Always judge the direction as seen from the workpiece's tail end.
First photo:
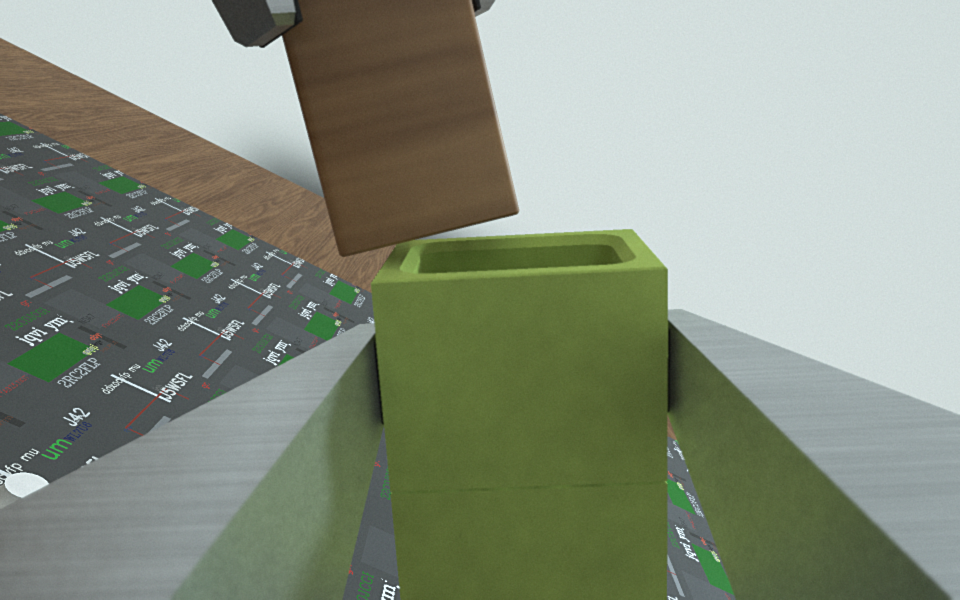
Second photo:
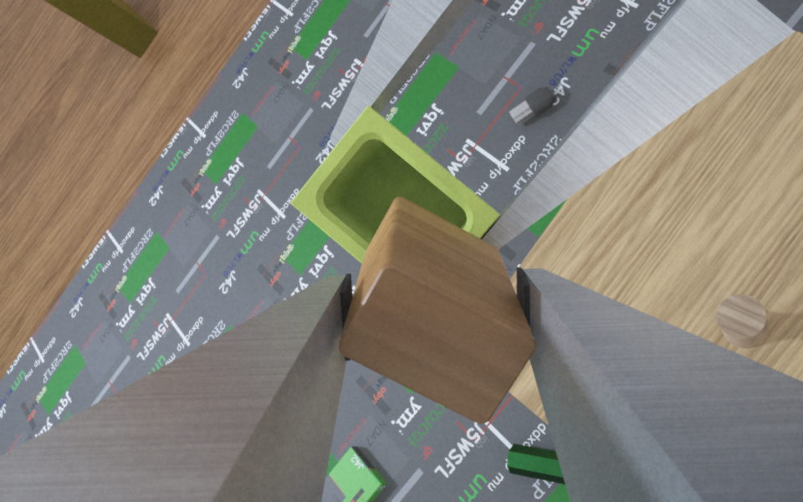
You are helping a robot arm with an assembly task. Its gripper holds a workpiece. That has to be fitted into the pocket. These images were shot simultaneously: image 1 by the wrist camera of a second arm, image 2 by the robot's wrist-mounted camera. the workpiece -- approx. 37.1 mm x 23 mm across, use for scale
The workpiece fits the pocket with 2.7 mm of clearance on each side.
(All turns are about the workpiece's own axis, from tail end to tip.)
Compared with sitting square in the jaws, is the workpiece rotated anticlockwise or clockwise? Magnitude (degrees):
31° clockwise
